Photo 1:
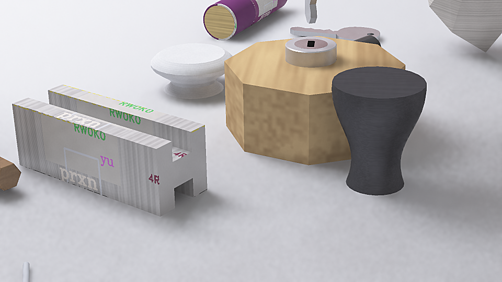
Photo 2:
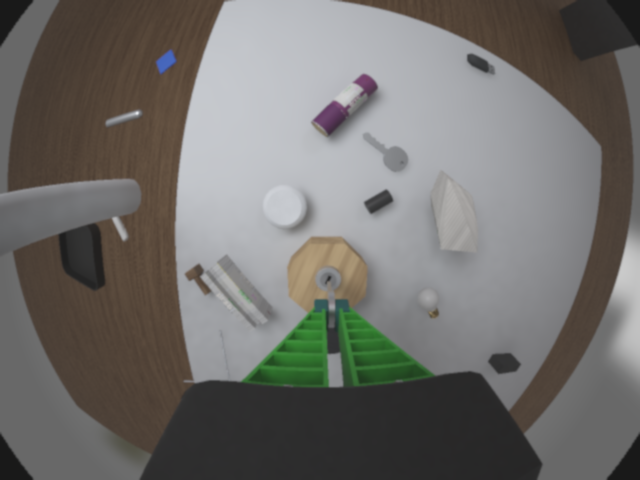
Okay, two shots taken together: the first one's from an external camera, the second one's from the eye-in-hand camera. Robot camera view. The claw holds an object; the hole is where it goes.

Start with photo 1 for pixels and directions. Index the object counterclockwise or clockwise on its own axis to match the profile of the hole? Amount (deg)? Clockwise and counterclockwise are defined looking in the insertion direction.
clockwise, 22.4°
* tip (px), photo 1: x=311, y=22
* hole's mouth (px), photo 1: x=311, y=43
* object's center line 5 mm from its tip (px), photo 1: x=311, y=11
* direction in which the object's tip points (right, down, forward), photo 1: [0.02, 0.92, 0.40]
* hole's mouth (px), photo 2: x=328, y=280
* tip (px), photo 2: x=328, y=284
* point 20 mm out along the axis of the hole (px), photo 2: x=329, y=290
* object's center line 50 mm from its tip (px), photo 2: x=331, y=317
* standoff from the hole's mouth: 9 mm
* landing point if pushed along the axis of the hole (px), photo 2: x=328, y=280
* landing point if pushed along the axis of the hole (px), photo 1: x=310, y=43
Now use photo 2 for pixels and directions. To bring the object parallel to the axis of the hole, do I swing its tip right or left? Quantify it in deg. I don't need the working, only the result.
0.0°
